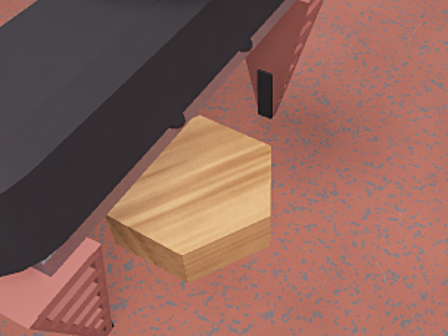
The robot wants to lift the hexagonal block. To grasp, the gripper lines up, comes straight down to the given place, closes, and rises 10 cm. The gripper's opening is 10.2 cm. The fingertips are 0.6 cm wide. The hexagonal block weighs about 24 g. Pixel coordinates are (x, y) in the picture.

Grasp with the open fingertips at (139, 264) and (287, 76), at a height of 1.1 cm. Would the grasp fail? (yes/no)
no
